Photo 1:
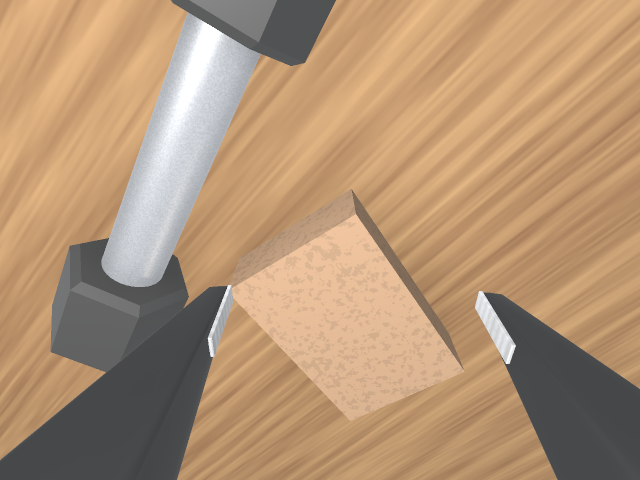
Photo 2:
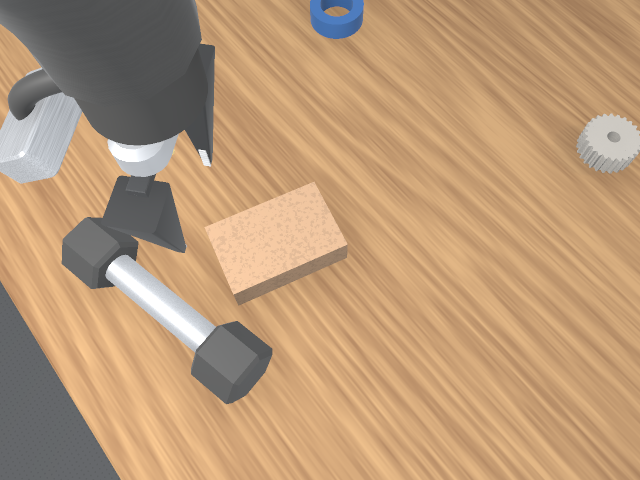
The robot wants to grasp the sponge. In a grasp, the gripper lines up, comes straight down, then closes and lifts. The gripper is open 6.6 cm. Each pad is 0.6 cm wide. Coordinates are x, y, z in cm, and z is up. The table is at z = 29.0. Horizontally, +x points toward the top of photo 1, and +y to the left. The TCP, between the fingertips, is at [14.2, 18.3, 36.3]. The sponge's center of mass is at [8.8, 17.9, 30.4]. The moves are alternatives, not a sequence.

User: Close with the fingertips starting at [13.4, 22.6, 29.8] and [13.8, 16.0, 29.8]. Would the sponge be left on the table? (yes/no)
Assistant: yes

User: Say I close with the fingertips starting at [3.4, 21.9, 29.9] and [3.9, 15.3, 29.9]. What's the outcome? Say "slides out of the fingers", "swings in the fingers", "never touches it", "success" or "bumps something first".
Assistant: slides out of the fingers

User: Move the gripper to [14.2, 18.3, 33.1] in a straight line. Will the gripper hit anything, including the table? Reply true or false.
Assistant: false
